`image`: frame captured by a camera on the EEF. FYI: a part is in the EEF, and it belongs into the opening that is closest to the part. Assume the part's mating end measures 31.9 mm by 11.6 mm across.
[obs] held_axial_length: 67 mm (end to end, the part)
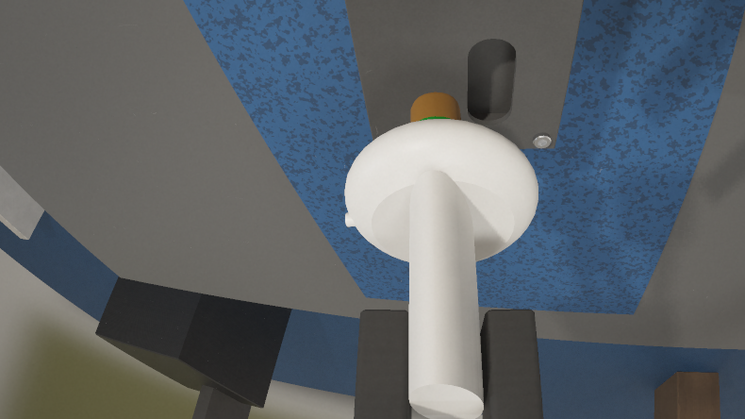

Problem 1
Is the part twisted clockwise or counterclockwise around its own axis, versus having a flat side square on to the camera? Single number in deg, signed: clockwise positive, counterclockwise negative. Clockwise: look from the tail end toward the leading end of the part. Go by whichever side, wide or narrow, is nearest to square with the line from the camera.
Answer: -5

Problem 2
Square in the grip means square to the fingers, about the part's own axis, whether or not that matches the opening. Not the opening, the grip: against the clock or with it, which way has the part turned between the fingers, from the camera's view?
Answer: against

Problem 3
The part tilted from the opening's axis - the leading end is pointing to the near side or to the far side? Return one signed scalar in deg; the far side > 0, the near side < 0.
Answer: -2

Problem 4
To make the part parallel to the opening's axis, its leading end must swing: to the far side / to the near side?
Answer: far side

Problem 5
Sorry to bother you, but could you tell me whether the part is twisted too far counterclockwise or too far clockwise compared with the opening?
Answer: Counterclockwise

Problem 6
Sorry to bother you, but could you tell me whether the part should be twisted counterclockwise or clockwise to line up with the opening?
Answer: Clockwise

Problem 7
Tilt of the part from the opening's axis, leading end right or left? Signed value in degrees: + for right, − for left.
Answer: -1

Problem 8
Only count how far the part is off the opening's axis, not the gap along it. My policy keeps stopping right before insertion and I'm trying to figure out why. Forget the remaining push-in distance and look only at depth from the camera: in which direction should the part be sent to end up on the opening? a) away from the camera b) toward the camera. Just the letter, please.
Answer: a

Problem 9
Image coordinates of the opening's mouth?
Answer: x=491, y=85

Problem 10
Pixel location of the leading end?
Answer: x=440, y=135

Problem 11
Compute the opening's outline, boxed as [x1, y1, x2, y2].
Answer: [467, 39, 516, 125]

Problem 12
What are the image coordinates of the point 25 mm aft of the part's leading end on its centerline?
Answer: x=442, y=218

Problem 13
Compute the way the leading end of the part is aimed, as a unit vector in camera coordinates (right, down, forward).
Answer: [-0.02, -0.86, 0.51]

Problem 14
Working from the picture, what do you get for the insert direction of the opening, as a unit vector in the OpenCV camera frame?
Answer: [0.00, -0.85, 0.53]

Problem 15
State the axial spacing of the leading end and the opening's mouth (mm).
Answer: 27.5 mm

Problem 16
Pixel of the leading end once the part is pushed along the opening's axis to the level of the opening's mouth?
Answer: x=439, y=69

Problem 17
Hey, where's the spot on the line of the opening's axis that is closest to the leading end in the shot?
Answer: x=499, y=151
